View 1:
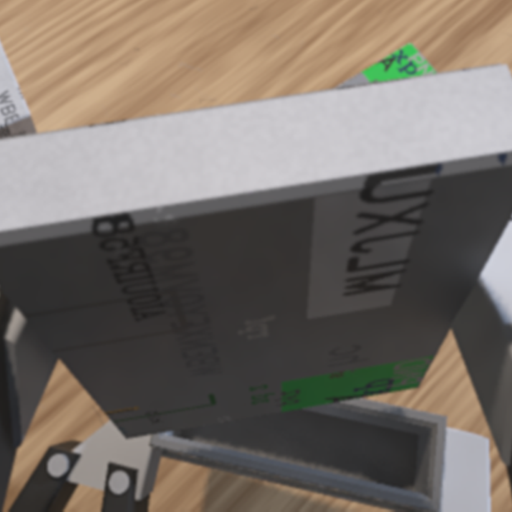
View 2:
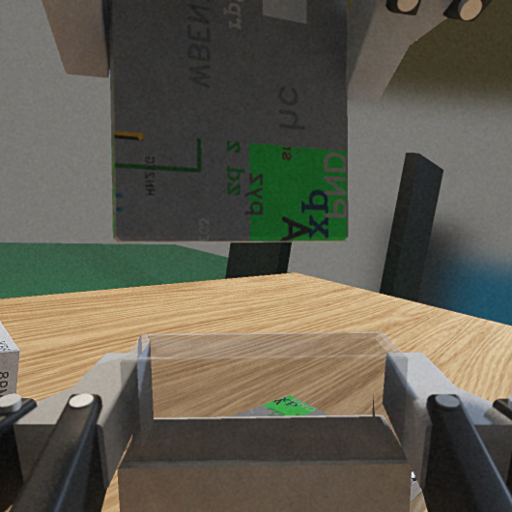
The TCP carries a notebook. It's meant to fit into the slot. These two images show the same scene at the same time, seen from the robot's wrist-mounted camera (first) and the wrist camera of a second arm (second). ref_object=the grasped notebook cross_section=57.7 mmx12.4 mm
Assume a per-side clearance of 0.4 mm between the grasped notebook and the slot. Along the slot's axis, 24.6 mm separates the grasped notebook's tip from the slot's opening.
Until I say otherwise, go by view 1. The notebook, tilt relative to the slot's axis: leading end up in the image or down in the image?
Down

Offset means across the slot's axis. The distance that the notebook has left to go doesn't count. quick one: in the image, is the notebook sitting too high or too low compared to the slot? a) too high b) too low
a

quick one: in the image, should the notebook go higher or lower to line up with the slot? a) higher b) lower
b

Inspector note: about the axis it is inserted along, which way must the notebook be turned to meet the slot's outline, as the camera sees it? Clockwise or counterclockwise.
clockwise

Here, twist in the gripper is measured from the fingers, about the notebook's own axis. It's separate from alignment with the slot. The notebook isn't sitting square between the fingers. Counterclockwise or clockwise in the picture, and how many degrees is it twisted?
Counterclockwise, 11°

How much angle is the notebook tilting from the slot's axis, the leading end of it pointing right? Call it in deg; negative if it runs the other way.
-1

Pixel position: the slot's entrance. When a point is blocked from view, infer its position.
[297, 431]

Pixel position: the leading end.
[268, 381]

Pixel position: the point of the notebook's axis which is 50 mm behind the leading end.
[262, 292]

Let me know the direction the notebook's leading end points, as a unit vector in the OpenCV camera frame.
[0.04, 0.60, 0.80]

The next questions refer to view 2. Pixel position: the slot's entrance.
[263, 344]

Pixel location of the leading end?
[235, 241]

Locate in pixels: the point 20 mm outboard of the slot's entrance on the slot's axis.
[263, 263]

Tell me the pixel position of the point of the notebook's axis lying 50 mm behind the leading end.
[233, 39]

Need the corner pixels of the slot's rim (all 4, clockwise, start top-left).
[150, 336], [375, 334], [390, 352], [136, 355]

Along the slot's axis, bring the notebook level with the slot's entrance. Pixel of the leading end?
[237, 336]

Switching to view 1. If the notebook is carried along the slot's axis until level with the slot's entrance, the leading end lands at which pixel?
[273, 395]

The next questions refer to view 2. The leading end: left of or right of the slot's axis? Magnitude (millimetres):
Left, 7 mm

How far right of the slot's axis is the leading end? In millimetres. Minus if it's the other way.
-7
